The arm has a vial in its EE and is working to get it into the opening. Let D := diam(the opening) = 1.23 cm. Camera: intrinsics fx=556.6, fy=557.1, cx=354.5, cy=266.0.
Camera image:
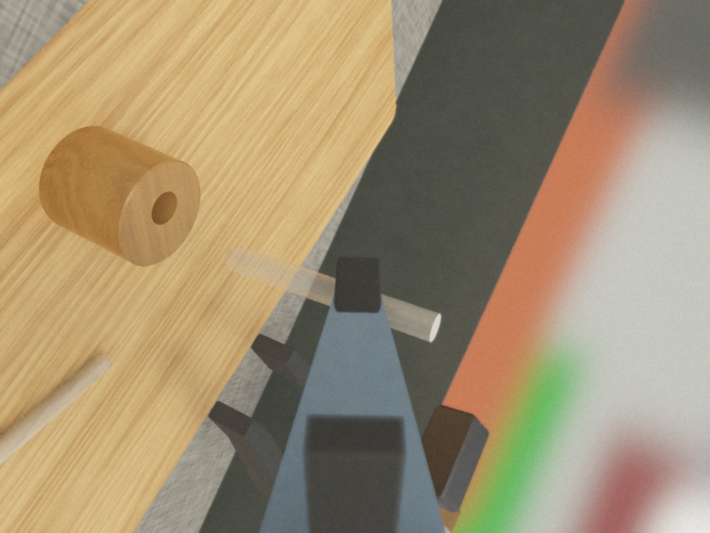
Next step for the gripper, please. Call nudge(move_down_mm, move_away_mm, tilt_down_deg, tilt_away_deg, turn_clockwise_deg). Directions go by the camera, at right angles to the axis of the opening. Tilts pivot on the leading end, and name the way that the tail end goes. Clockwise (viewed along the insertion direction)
nudge(-5.3, -1.8, 6, 6, 0)
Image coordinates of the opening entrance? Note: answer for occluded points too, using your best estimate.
x=164, y=208
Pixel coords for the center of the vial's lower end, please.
x=227, y=255
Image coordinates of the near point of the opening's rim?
x=154, y=203
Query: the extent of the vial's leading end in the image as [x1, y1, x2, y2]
[223, 250, 231, 261]
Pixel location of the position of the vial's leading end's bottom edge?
x=225, y=261
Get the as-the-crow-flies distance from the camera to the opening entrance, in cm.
20.4 cm
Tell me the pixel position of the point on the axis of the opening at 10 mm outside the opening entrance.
x=187, y=219
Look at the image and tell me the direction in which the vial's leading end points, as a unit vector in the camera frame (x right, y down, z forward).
[-0.88, -0.28, 0.37]
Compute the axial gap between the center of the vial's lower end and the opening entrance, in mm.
29 mm
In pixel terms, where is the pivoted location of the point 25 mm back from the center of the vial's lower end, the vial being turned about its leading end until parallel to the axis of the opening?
x=290, y=286
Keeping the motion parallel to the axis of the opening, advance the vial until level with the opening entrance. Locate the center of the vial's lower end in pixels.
x=160, y=223
